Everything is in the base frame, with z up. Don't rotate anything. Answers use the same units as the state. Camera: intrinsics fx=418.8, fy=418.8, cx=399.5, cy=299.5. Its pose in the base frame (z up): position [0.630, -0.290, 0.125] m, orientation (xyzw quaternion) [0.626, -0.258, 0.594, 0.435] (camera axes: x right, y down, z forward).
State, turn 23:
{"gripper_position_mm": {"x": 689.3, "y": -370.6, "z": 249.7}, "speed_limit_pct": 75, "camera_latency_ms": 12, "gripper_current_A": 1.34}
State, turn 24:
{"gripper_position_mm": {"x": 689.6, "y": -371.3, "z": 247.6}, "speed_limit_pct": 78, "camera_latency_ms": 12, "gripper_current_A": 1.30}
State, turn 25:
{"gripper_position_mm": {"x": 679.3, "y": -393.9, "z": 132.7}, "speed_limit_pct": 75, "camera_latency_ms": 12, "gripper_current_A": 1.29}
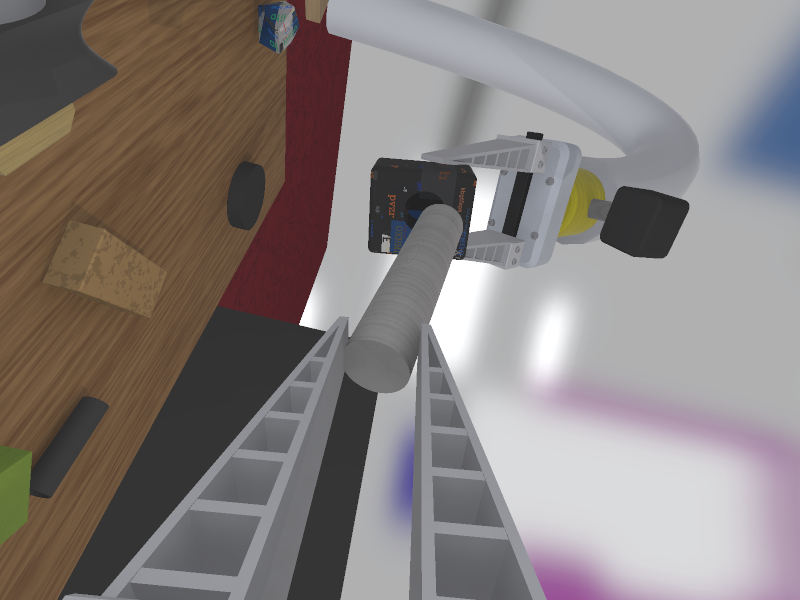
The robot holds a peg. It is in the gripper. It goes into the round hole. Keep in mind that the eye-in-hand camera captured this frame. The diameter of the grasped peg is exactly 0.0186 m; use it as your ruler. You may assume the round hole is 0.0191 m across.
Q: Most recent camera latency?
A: 12 ms
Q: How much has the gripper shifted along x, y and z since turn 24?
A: {"x": -10.3, "y": -22.6, "z": -114.9}
